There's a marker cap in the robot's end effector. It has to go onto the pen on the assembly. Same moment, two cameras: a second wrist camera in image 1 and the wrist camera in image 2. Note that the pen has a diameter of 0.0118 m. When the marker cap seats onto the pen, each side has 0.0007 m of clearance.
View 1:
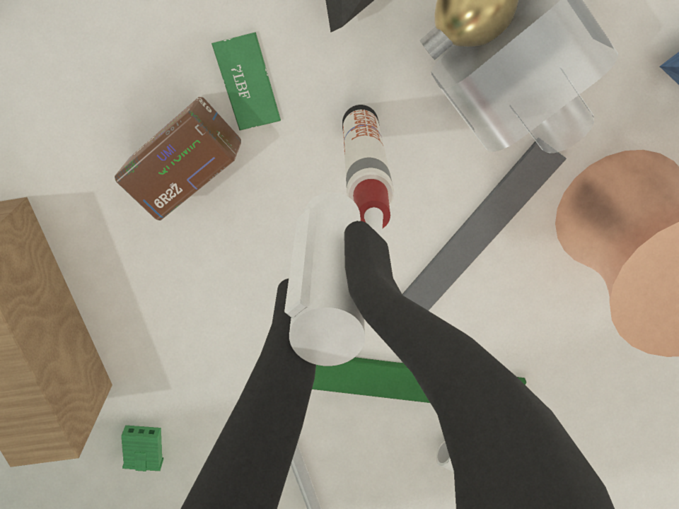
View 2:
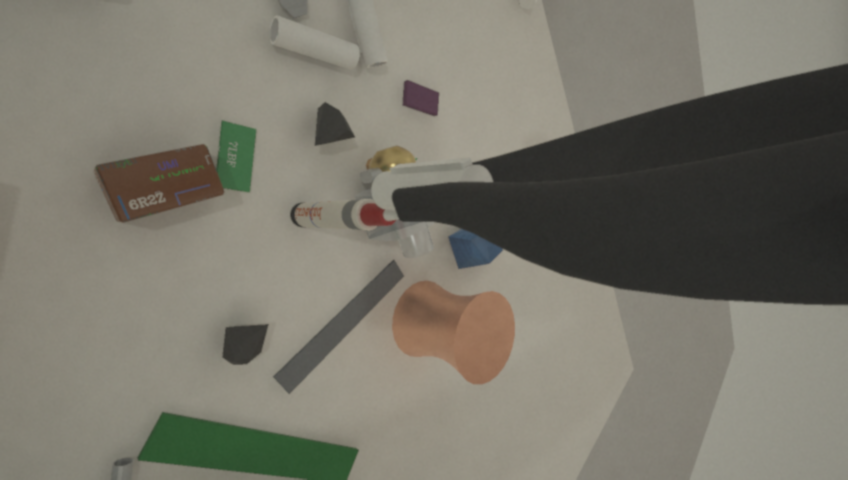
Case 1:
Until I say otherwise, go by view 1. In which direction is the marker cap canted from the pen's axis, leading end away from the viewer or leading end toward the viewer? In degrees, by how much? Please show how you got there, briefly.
Leading end at [331, 217]
50 mm back along its center line: [327, 327]
If it were straight, that would be at [332, 317]
The difference has a component of 9.9 px away from the viewer
At about 3.77 px/mm, that's 9.9 / 3.77 = 2.6 mm
Its tail end leans asin(2.6 / 50) = 3° that way, so its leading end points toward the viewer
So: toward, 3°
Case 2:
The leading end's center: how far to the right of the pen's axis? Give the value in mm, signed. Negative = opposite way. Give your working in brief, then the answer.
Leading end at [331, 217], pen at [375, 232]
Gap along the axis ≈ 2.4 mm
Pushed straight on, it lands at [331, 213]
Its miss has a component of 42.5 px to the left
Scale that way ≈ 3.41 px/mm
Offset = 42.5 / 3.41 = 12.5 mm
So: -12.5
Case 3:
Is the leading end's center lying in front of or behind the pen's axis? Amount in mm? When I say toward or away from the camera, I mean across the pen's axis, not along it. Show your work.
View 1: leading end at [331, 217], pen at [375, 232]
View 2: leading end at [387, 190], pen at [402, 214]
Let g be the gap along the axis, d the offset away from view 1's camera, and s the offset to the right in view 1
s ≈ -12.5 mm
In view 1 it looks -6.1 mm out along the axis: 0.46 g + 0.89 d + 0.07 s = -6.1
In view 2 it looks -6.5 mm out along the axis: 0.61 g - 0.21 d + 0.76 s = -6.5
Solving: g = 2.5 mm, d = -7.1 mm
So: in front, 7.1 mm
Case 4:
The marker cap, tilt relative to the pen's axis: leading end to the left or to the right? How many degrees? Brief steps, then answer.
Leading end at [331, 217]
50 mm back along its center line: [327, 327]
If it were straight, that would be at [332, 317]
The difference has a component of 6.0 px to the left
At about 4.59 px/mm, that's 6.0 / 4.59 = 1.3 mm
Its tail end leans asin(1.3 / 50) = 1° that way, so its leading end points to the right
So: right, 1°
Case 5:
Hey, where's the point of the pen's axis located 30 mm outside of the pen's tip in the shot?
[383, 286]
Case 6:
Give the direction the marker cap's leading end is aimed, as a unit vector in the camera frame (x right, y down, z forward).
[0.01, -0.54, 0.84]
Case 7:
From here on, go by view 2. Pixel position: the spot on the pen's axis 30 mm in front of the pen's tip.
[448, 214]
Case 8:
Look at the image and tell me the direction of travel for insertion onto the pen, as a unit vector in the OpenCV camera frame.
[-0.66, -0.04, 0.75]
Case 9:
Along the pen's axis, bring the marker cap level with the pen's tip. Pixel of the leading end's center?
[384, 190]
